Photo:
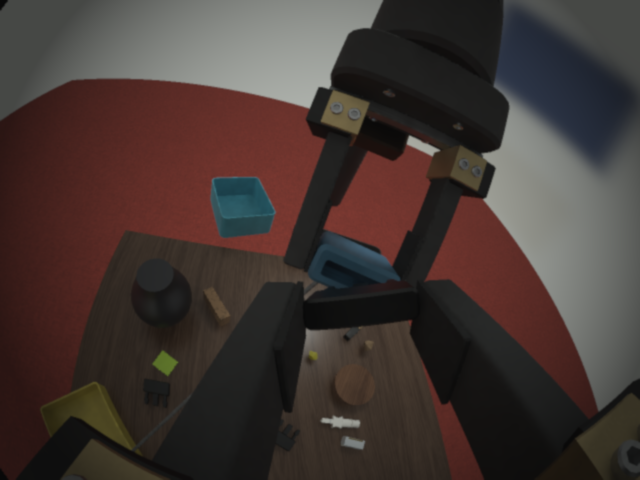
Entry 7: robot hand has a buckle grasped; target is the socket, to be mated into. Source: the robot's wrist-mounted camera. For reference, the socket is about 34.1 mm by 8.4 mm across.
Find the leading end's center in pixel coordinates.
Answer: (361, 291)

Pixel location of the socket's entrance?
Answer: (355, 280)

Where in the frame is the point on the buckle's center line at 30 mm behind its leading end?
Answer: (361, 307)

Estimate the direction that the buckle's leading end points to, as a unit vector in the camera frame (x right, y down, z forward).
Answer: [0.16, 0.03, 0.99]

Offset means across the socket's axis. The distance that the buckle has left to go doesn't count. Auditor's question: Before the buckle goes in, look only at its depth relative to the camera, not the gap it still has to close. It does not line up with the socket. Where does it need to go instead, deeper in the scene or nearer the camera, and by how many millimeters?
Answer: Nearer the camera, 1.8 mm

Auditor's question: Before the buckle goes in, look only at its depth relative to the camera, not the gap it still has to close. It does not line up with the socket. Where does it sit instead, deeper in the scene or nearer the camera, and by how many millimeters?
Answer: Deeper in the scene, 1.8 mm

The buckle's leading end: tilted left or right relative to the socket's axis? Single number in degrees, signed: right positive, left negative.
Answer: 3

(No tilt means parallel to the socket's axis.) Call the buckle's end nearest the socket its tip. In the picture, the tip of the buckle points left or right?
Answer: right

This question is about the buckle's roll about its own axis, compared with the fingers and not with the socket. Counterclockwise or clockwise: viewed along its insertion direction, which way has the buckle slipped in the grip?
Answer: It has slipped counterclockwise in the grip.

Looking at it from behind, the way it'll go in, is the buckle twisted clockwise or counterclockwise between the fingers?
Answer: counterclockwise

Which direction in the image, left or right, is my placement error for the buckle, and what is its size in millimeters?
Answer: Right, 1.7 mm

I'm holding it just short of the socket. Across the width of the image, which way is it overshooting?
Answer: To the right.

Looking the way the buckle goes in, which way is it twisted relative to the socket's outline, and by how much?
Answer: Counterclockwise, 33°

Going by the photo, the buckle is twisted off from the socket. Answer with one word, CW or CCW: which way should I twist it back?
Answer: CW

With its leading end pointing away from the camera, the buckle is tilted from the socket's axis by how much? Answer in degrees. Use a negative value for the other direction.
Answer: 16

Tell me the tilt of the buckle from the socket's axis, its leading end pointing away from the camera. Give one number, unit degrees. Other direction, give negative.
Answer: 16
